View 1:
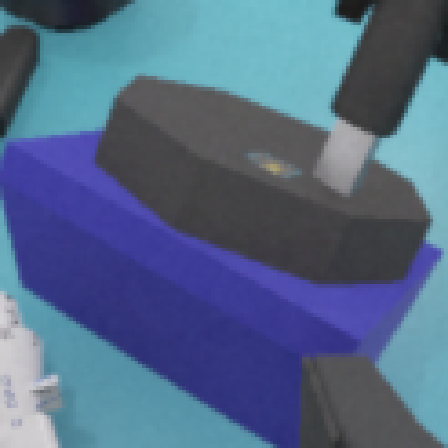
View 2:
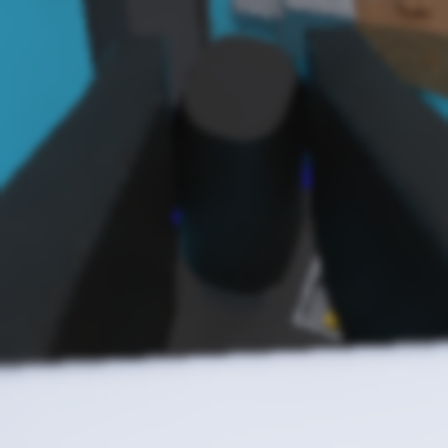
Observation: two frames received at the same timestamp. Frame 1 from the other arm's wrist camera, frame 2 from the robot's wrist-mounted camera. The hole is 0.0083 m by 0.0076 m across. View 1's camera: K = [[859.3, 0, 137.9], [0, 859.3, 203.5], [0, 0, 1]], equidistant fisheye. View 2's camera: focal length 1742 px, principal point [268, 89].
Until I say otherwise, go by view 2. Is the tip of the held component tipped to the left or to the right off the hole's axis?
right
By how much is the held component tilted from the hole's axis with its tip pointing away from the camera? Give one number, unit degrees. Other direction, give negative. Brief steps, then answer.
Tip at [243, 277]
30 mm back along its center line: [241, 163]
If it were straight, that would be at [247, 179]
The difference has a component of 15.1 px further from the camera
At about 9.7 px/mm, that's 15.1 / 9.7 = 1.6 mm
Its tail end leans asin(1.6 / 30) = 3° that way, so its tip points nearer to the camera
Answer: -3
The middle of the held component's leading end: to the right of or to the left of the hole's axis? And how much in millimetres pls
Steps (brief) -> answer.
Tip at [243, 277], hole at [343, 297]
Gap along the axis ≈ 1.4 mm
Pushed straight in, it lands at [243, 281]
Its miss has a component of 100.9 px to the left
Scale that way ≈ 8.92 px/mm
Offset = 100.9 / 8.92 = 11.3 mm
Answer: left, 11.3 mm
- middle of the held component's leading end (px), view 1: [334, 183]
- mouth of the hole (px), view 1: [272, 164]
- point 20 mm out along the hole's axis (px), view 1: [315, 59]
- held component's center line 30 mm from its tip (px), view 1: [405, 25]
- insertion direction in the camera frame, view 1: [-0.33, 0.88, 0.34]
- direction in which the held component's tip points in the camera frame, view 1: [-0.33, 0.86, 0.39]
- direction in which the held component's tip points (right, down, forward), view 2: [-0.01, 0.46, 0.89]
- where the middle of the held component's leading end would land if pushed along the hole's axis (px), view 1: [331, 190]
